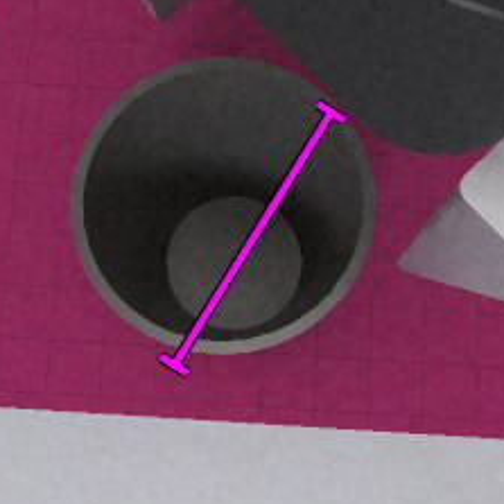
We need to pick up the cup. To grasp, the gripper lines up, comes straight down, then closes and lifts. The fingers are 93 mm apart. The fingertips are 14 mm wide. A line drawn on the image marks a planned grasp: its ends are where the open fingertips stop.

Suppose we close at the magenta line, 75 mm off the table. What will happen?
It's held firmly, and lifts cleanly.
